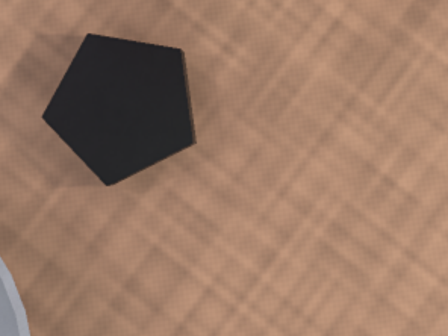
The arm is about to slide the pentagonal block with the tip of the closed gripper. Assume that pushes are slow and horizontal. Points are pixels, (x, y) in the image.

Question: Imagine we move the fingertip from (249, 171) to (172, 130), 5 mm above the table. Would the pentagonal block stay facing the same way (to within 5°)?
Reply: Yes
